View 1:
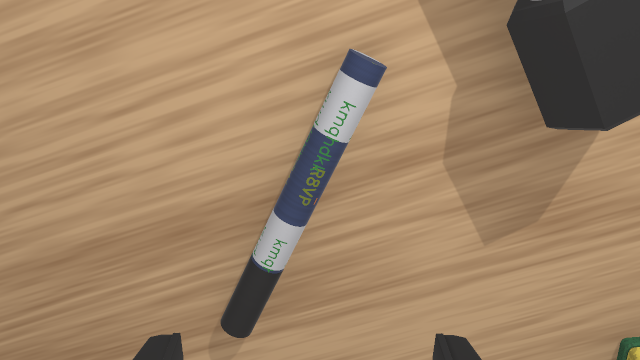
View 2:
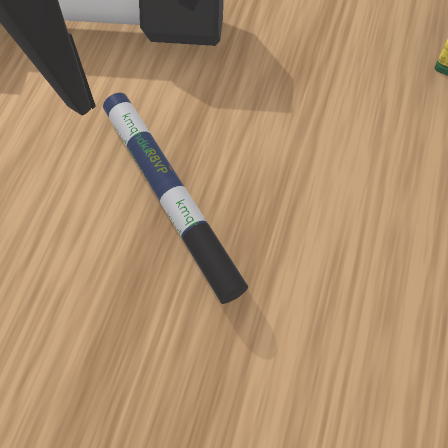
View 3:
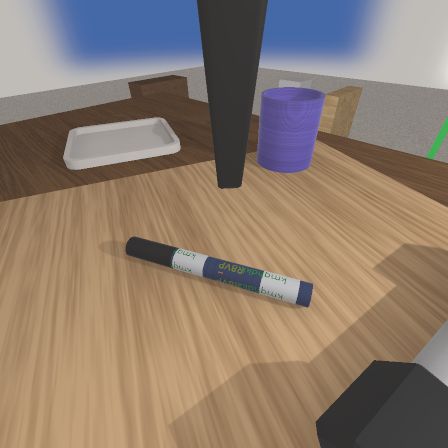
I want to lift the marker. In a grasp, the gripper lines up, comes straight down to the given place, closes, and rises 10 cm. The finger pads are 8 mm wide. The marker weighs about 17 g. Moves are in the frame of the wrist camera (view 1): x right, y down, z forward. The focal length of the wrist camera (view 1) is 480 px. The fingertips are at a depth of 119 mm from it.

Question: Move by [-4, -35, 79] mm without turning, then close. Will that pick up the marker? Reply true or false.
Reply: false
